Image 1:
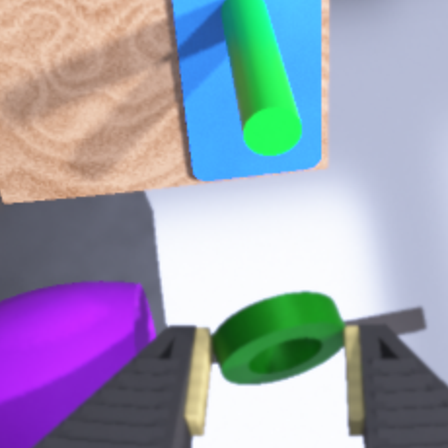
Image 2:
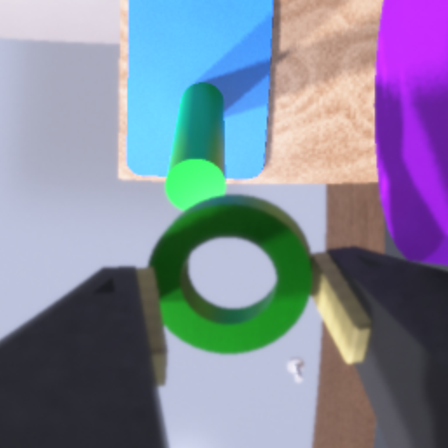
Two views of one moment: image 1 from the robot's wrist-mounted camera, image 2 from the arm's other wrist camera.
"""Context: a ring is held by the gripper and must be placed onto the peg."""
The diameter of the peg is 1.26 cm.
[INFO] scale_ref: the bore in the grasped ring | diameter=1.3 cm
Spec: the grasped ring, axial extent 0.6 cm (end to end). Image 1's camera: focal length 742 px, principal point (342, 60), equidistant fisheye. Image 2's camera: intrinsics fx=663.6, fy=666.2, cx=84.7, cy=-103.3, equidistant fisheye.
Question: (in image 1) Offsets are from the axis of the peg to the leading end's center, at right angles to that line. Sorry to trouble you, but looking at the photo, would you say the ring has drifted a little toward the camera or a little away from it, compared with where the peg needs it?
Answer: away
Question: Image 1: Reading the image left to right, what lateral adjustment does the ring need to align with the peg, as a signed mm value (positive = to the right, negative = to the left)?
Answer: +7.7 mm
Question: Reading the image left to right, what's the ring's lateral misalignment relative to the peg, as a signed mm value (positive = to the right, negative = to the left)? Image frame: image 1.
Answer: -7.7 mm
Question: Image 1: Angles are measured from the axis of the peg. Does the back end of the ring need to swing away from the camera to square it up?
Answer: No
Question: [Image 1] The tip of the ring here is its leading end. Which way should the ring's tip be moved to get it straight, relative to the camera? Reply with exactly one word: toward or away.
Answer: away
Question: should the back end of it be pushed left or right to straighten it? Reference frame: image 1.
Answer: left
